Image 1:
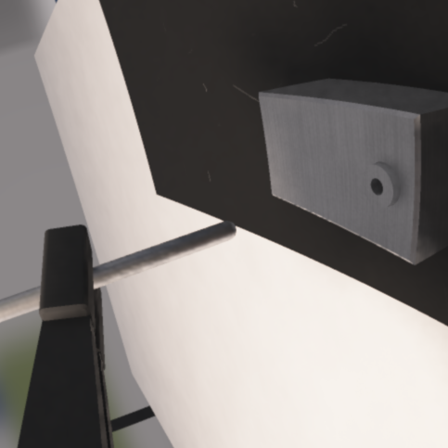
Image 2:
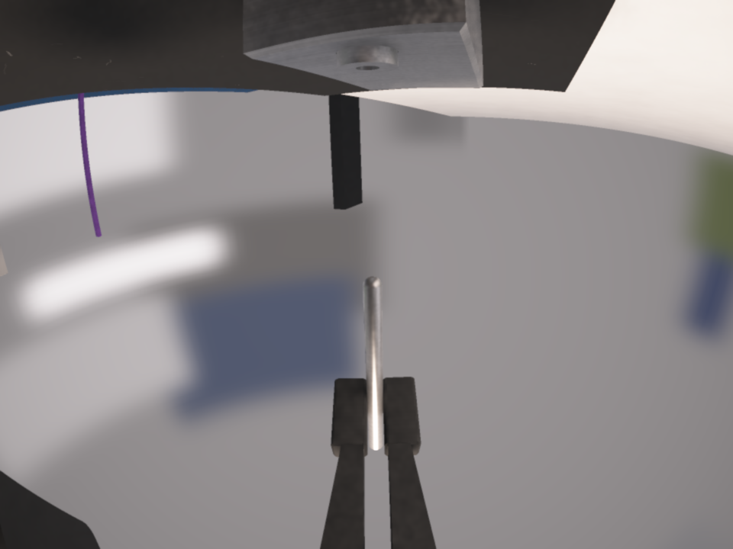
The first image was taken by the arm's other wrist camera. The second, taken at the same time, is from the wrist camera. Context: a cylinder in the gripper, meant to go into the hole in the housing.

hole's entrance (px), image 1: (376, 186)
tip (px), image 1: (234, 227)
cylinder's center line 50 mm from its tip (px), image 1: (5, 309)
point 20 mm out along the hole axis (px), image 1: (321, 207)
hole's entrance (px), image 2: (367, 68)
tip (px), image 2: (372, 277)
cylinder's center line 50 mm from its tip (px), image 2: (375, 438)
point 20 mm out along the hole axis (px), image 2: (370, 173)
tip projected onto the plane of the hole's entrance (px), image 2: (366, 70)
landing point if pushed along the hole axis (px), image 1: (369, 179)
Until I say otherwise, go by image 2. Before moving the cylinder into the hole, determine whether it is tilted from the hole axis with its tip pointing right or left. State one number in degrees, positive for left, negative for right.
0
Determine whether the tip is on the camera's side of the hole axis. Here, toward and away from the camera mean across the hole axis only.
no
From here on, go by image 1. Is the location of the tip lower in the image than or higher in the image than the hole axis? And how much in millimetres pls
higher, 2.4 mm
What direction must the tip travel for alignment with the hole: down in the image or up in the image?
down
